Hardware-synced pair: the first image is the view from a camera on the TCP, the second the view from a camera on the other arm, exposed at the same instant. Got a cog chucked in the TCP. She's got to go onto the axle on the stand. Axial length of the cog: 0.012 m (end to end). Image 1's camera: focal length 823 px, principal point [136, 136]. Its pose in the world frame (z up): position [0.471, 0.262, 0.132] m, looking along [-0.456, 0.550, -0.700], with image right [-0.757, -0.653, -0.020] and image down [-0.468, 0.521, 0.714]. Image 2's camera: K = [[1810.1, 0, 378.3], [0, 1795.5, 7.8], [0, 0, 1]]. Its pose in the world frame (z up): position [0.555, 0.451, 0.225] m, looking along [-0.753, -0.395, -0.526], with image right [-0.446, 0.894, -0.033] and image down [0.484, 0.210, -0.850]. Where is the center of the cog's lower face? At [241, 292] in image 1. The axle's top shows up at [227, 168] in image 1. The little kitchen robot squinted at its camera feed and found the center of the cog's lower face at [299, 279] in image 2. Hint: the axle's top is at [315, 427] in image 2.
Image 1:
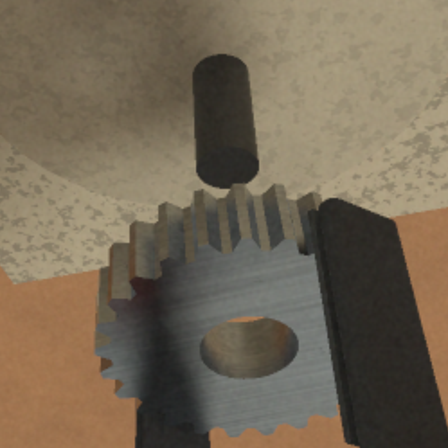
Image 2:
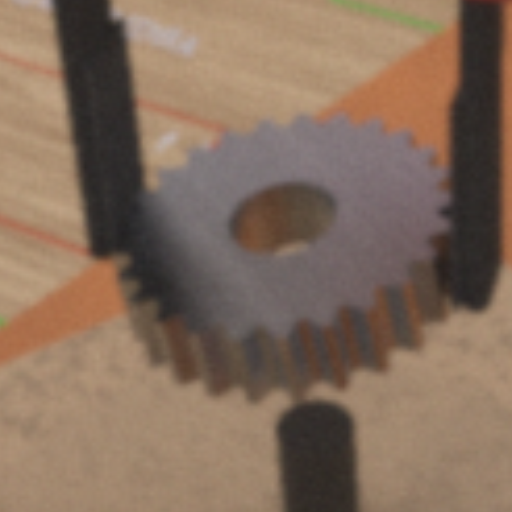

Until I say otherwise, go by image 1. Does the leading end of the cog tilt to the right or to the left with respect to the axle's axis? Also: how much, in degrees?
left, 2°
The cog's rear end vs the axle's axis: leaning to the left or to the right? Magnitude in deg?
right, 2°
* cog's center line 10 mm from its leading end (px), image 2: [285, 228]
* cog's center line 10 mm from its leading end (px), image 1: [247, 338]
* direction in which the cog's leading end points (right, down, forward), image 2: [0.17, 0.83, 0.53]
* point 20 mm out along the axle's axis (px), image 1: [233, 248]
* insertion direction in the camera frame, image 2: [0.03, 0.85, 0.53]
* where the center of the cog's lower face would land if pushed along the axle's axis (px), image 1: [231, 165]
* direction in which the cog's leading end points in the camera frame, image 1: [0.00, -0.61, 0.79]
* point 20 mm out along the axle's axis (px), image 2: [308, 331]
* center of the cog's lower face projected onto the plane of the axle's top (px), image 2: [309, 425]
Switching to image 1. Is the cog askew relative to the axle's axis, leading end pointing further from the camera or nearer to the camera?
further
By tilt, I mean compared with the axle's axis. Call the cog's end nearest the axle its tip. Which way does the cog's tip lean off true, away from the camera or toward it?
Away
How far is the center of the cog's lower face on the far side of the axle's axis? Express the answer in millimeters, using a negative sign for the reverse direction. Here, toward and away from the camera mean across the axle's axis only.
-1
